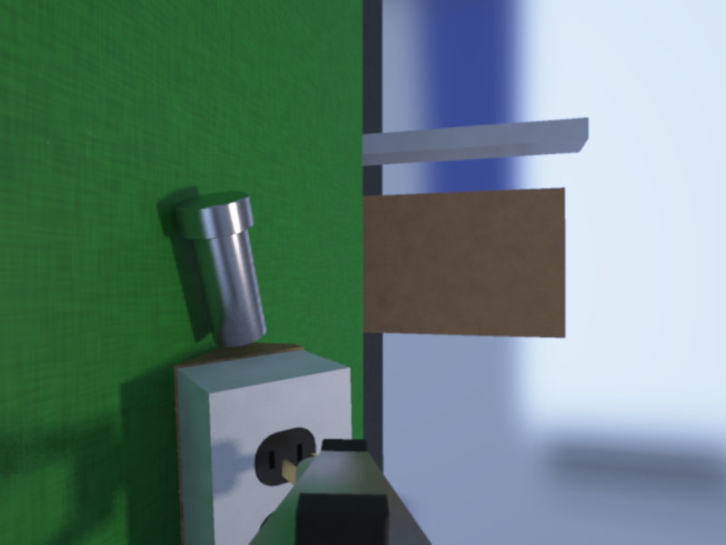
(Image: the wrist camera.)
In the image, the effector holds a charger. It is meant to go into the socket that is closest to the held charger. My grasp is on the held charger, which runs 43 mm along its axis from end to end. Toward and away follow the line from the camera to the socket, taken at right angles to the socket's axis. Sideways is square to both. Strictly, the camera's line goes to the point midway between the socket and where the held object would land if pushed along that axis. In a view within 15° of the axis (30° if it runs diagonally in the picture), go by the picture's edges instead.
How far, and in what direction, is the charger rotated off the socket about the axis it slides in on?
4 degrees clockwise
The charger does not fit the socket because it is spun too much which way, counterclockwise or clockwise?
clockwise
